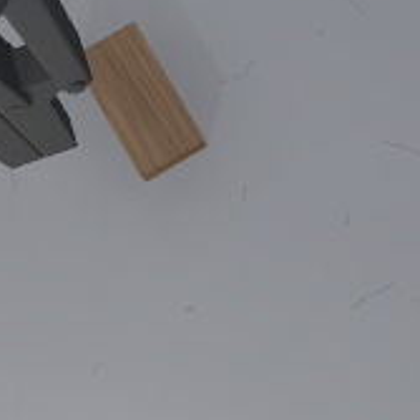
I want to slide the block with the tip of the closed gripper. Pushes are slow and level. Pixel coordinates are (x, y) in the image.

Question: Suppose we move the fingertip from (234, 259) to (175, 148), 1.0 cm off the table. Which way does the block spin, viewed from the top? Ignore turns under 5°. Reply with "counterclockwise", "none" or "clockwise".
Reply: none
